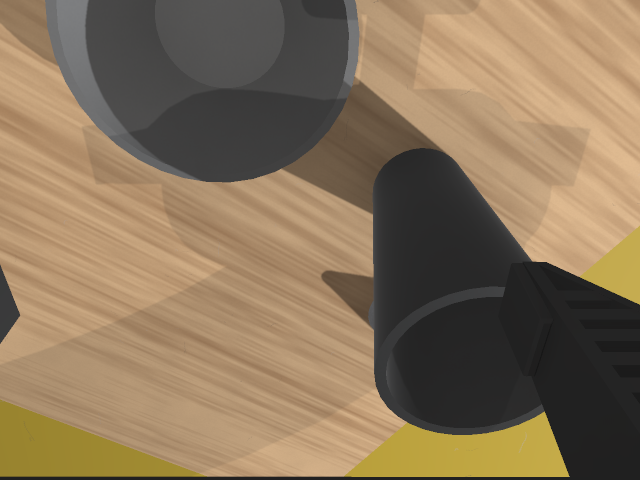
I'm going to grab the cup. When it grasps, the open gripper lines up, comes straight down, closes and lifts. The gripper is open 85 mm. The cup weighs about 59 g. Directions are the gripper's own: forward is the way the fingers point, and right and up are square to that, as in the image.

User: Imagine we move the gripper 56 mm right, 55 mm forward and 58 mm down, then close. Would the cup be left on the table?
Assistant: No

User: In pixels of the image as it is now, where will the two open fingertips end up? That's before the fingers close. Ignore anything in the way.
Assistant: (328, 323) and (593, 324)
